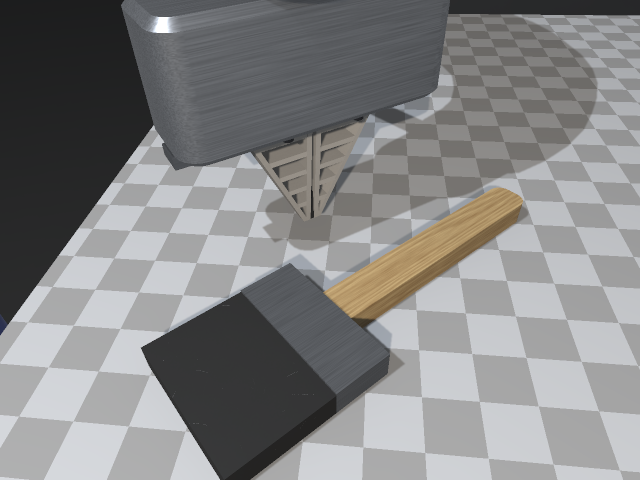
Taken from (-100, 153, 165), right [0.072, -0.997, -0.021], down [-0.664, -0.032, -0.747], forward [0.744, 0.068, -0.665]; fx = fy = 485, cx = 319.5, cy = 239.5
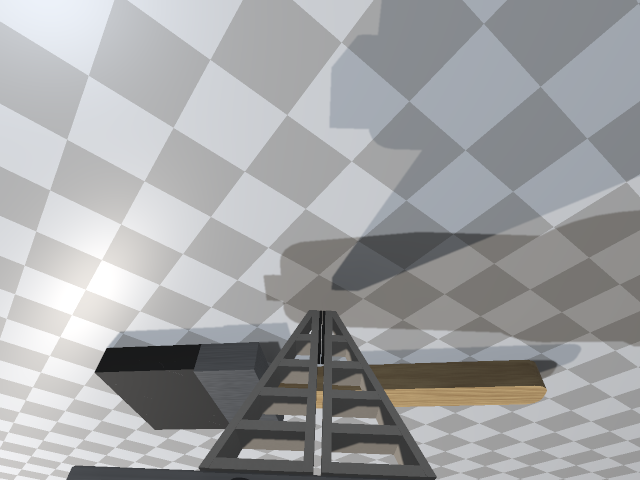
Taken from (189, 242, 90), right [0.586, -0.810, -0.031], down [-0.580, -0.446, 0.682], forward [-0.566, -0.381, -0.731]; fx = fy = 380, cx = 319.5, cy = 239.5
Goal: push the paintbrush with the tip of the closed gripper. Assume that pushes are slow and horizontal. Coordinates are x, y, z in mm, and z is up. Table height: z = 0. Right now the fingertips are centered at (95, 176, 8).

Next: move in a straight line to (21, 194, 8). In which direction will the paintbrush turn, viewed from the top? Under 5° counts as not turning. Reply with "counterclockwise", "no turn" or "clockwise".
counterclockwise

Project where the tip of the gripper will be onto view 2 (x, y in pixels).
(194, 376)
